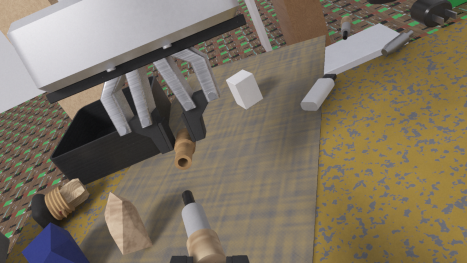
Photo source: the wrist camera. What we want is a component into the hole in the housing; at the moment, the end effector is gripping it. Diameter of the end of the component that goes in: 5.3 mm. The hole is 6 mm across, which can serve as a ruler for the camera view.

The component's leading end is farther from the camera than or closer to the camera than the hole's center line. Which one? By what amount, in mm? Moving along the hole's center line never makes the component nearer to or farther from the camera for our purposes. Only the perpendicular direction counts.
Farther, 0.7 mm
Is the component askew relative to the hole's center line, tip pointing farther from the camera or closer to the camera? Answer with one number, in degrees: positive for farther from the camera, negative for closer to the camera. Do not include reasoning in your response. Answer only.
3
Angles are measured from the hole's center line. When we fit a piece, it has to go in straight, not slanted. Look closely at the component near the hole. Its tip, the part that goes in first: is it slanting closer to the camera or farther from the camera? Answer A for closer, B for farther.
B
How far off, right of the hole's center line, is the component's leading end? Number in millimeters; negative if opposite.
3.9
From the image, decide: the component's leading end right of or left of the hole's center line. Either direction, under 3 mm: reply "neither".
Right
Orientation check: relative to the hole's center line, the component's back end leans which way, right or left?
Right
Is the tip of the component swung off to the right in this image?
No.
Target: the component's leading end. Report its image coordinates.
(187, 194)
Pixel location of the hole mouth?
(183, 162)
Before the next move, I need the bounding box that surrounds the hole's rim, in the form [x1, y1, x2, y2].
[177, 158, 188, 167]
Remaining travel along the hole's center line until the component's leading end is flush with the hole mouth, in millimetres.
29.1 mm
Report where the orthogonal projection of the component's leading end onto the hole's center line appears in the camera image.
(179, 192)
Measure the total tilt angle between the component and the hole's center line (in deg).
14 degrees
